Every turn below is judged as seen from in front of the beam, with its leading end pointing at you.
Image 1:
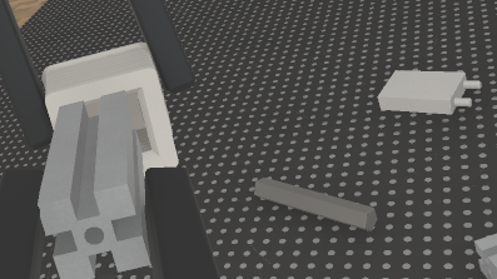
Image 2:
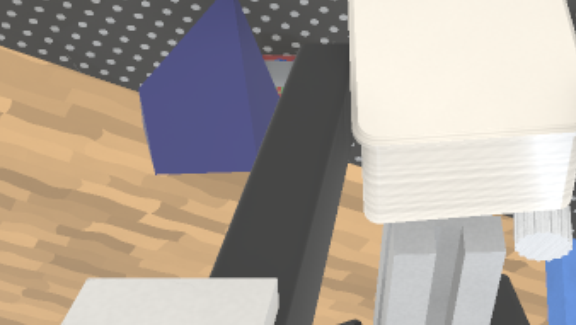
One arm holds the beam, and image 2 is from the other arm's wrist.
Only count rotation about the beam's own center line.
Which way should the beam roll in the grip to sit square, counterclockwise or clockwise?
Counterclockwise
